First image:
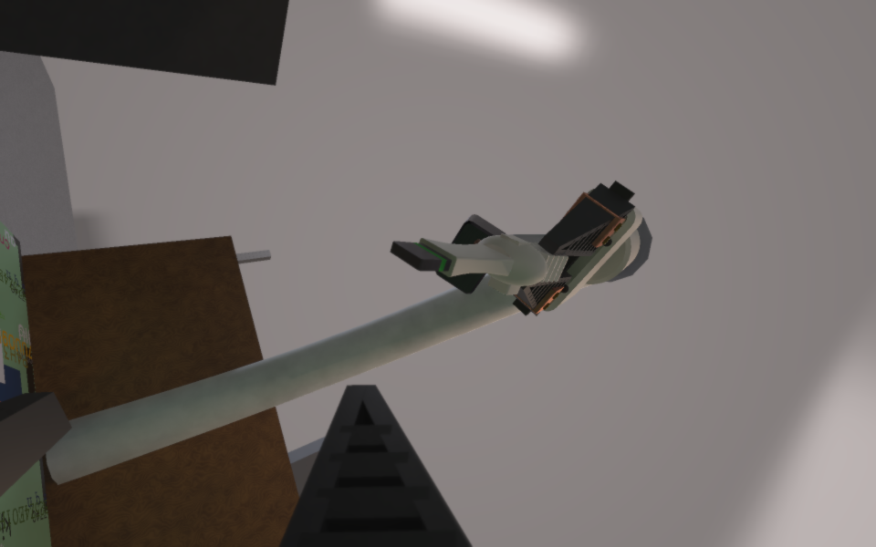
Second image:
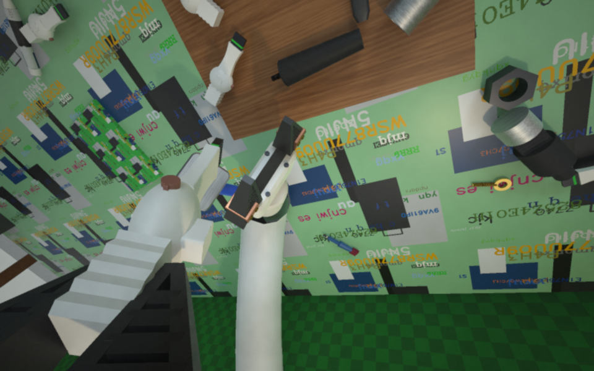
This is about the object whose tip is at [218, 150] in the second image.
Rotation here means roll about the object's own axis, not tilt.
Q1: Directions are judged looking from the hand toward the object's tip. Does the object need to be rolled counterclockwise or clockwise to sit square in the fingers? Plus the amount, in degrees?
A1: 17° counterclockwise

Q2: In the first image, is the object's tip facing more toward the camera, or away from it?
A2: toward

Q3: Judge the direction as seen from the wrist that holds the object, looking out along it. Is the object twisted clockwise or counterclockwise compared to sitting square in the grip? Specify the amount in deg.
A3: 17° clockwise

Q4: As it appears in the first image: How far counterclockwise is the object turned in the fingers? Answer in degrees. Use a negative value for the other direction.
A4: 17

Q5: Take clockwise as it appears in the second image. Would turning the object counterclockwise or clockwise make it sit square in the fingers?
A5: counterclockwise
